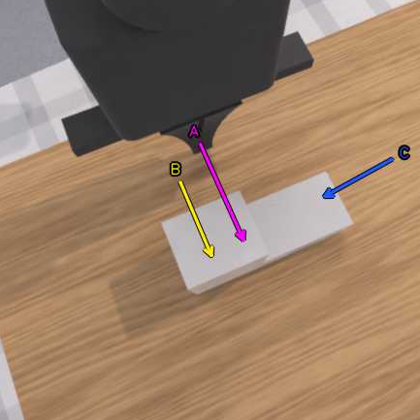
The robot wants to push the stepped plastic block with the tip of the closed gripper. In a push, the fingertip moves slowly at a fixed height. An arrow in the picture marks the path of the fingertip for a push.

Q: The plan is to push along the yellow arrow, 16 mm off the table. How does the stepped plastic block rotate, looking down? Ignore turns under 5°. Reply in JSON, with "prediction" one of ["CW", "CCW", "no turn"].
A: {"prediction": "CCW"}

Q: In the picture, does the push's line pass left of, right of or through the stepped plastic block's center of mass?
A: Left of it

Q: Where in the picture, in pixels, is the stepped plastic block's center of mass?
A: [244, 237]
